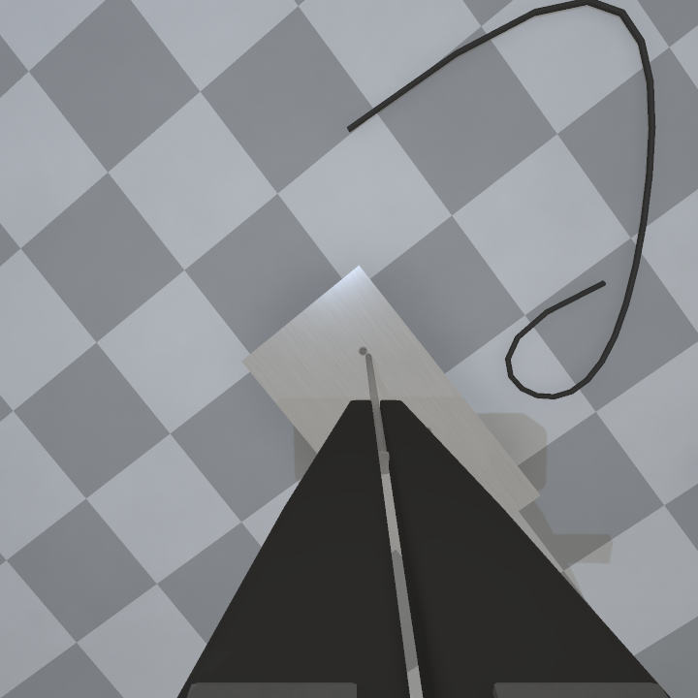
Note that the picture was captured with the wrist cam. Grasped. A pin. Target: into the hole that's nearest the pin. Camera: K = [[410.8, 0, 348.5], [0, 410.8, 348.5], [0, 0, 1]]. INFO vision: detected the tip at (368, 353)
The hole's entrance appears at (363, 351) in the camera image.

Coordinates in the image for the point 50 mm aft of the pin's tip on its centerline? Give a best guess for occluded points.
(375, 407)

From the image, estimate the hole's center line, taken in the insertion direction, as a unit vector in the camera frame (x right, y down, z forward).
[0.04, -0.10, 0.99]

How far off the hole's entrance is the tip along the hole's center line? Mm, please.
Hard to tell when looking along the axis: probably 0 to 10 mm. A look from the side would help.

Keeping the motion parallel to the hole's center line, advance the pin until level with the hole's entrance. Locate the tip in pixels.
(368, 353)

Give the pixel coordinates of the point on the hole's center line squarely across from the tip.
(363, 351)

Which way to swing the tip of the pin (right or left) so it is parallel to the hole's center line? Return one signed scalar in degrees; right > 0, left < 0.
2.5

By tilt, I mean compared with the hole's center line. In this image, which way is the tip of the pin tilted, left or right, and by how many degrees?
Left, 2.5 degrees

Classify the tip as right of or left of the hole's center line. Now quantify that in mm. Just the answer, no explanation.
Right, 2 mm

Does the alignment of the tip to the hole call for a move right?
No

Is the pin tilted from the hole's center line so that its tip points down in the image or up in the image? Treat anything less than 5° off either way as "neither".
Up

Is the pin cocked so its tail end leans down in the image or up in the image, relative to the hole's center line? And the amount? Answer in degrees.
Down, 12.1°

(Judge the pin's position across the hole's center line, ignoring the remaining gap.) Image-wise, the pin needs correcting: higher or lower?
Higher

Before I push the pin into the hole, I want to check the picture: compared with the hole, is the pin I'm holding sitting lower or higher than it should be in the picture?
lower
